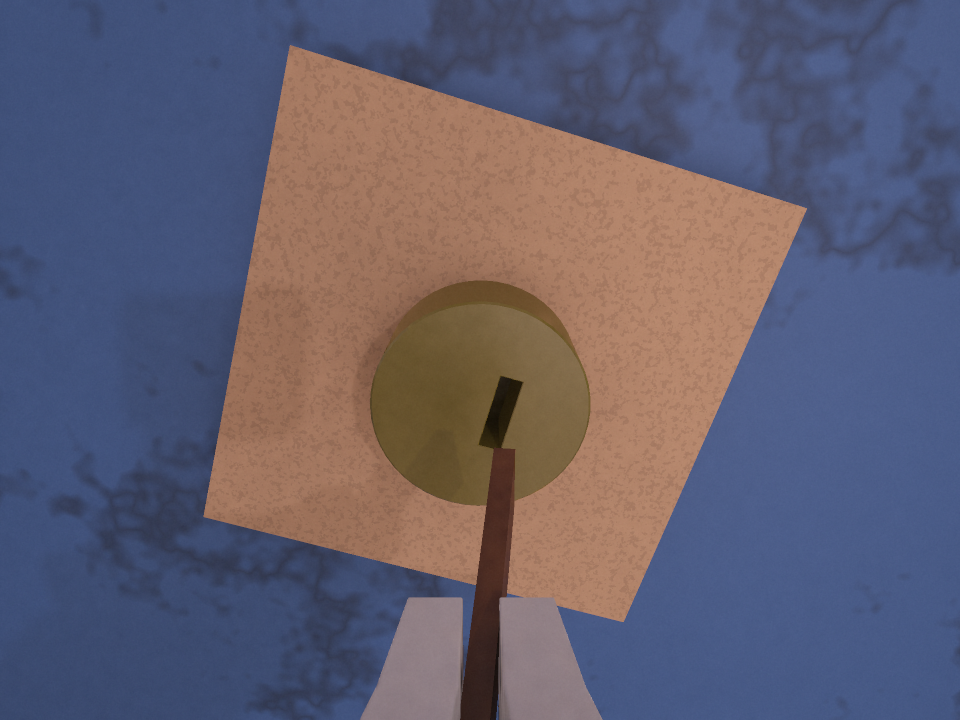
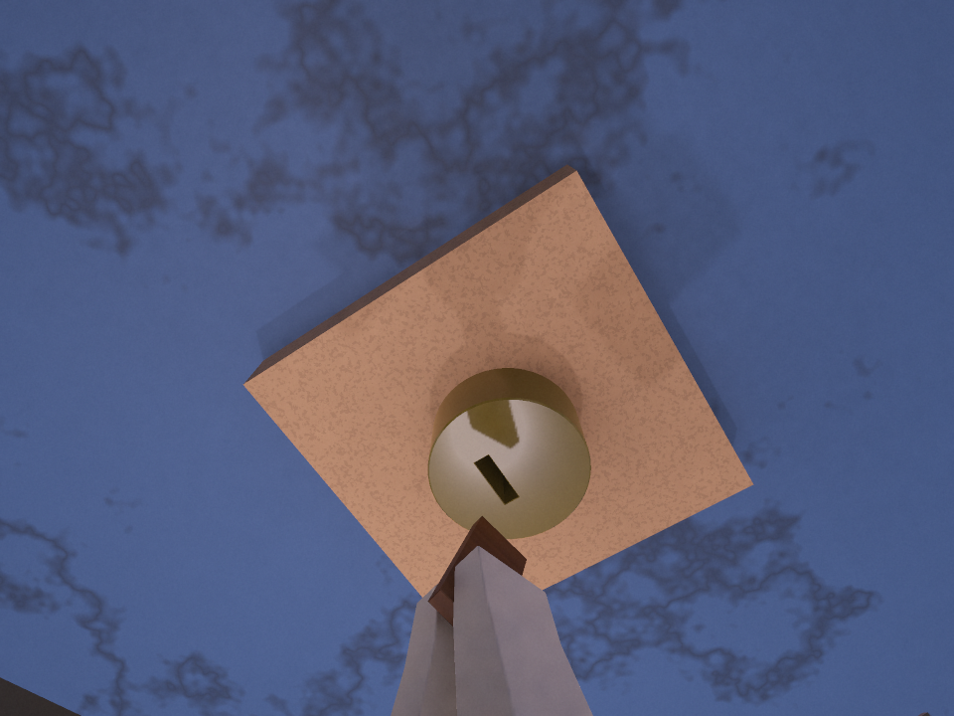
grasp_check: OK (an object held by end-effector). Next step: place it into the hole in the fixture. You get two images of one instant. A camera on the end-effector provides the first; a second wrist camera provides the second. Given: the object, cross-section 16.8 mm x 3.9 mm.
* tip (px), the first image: [504, 478]
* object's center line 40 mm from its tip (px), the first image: [481, 693]
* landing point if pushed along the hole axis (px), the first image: [500, 414]
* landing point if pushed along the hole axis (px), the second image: [496, 480]
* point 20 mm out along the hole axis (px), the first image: [502, 452]
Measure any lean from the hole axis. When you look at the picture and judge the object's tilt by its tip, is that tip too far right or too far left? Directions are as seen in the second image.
The tip is too far right.
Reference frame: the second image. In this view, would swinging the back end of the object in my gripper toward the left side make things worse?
Yes
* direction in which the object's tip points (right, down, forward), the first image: [0.11, -0.61, 0.79]
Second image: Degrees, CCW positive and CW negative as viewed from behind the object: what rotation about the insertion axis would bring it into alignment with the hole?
-16°
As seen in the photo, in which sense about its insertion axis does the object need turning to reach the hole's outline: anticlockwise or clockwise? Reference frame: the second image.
clockwise
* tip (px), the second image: [499, 541]
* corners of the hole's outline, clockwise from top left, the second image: [474, 463], [488, 455], [518, 496], [504, 504]
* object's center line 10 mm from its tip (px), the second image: [493, 555]
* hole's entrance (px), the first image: [500, 414]
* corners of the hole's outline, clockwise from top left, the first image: [500, 376], [522, 382], [499, 450], [478, 445]
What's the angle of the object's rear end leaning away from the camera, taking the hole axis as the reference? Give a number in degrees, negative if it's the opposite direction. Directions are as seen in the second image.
-18
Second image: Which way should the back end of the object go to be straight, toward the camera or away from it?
Away from the camera, by 18°.
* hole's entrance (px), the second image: [496, 480]
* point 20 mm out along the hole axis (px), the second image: [498, 517]
